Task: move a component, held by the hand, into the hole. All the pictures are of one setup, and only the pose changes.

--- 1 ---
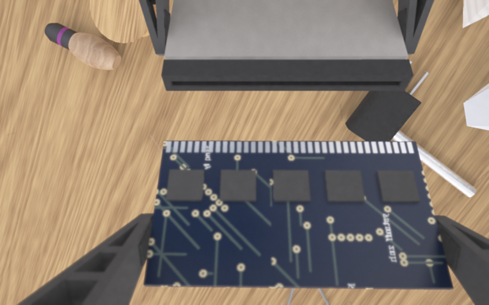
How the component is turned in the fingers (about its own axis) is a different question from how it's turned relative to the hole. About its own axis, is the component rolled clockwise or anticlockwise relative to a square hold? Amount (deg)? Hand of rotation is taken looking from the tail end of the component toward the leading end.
0 deg
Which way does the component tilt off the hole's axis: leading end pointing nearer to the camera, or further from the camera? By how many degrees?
0 deg
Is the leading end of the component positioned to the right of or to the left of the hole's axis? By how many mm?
0.0 mm
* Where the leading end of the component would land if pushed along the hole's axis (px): (285, 84)

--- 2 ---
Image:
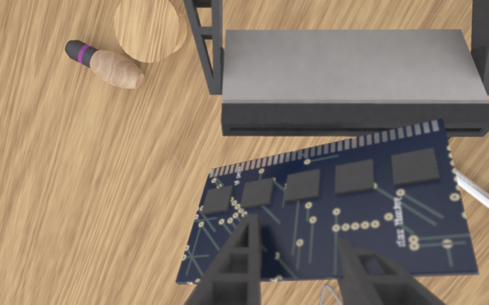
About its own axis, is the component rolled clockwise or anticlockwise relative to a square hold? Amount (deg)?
Anticlockwise, 29 deg
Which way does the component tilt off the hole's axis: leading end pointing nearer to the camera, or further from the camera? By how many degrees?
Further, 12 deg
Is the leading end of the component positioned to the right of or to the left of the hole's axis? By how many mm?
Left, 13.9 mm
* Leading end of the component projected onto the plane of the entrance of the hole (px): (307, 139)

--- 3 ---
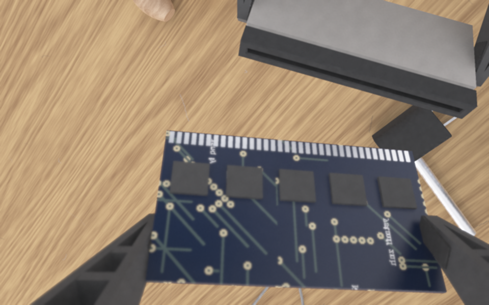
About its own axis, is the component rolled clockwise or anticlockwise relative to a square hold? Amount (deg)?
Clockwise, 9 deg
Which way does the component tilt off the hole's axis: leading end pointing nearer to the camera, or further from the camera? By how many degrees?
0 deg
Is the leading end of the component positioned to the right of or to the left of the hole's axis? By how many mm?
Left, 14.6 mm
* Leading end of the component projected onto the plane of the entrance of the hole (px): (309, 67)

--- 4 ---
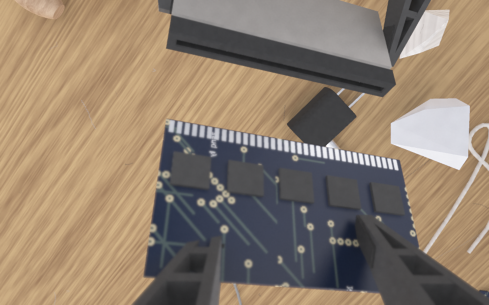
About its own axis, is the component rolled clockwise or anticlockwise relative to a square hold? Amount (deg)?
Clockwise, 18 deg
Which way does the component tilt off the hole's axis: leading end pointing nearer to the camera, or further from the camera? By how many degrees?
0 deg
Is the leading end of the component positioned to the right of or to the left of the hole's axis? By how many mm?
0.0 mm
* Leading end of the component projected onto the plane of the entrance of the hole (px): (287, 68)

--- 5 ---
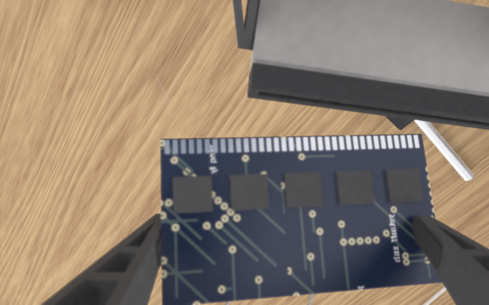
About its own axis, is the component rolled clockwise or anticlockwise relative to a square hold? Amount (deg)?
Clockwise, 9 deg
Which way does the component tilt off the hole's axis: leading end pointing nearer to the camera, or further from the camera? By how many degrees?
Nearer, 6 deg
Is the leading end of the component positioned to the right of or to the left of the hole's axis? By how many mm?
Left, 23.1 mm
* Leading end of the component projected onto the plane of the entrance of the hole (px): (299, 101)

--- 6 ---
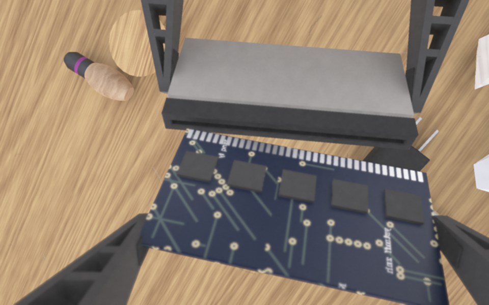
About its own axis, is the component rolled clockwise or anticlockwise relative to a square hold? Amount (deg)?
Clockwise, 4 deg
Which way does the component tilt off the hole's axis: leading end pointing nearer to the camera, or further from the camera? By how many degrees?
Further, 7 deg
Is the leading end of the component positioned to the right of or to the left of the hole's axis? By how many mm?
Right, 5.1 mm
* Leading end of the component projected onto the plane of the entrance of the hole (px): (302, 134)

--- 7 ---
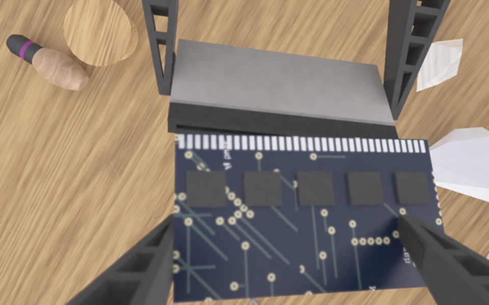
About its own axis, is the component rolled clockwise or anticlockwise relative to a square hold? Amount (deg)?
Clockwise, 12 deg
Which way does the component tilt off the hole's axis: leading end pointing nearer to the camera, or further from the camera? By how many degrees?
Nearer, 18 deg
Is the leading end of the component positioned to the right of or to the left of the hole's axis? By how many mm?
Right, 6.8 mm
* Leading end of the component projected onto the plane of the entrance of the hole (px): (304, 102)

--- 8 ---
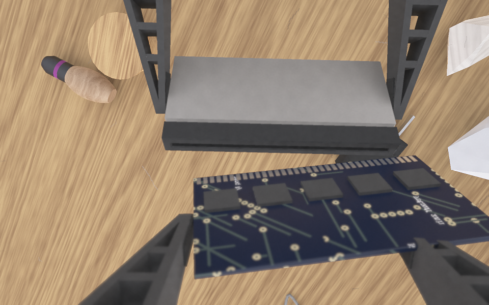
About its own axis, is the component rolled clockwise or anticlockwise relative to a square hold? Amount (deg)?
Anticlockwise, 2 deg
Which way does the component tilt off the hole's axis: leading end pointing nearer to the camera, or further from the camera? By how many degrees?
Further, 30 deg
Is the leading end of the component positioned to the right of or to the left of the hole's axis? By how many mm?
Right, 8.1 mm
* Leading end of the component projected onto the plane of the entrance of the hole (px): (305, 146)
